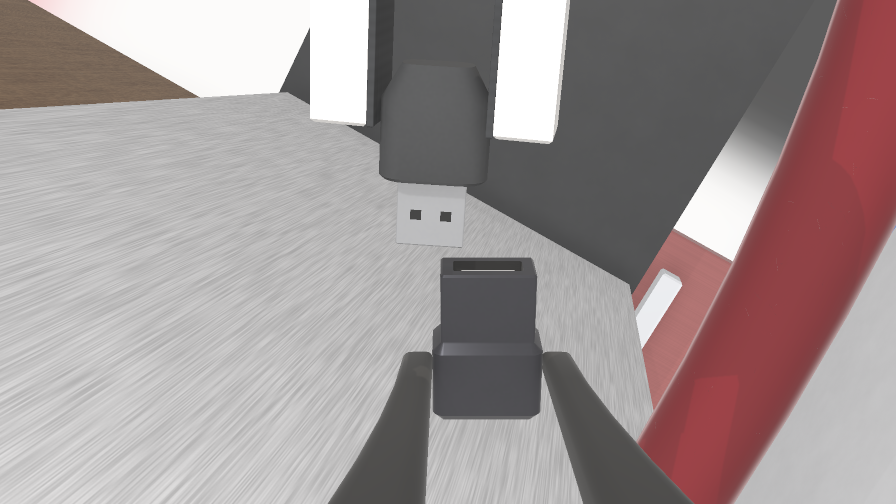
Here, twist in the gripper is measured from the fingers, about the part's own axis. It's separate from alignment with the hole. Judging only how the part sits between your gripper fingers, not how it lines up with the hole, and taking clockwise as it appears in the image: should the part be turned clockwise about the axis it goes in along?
Yes
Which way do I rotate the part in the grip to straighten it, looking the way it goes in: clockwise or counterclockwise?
clockwise
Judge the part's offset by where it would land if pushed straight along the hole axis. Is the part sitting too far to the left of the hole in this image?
Yes
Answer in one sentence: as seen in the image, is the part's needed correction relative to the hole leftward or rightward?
Its needed correction is rightward.
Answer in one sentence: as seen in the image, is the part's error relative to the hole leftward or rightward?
Its error is leftward.
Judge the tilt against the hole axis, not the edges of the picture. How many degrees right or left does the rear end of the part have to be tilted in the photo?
3° left.
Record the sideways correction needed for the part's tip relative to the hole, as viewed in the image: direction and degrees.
Right, 3°
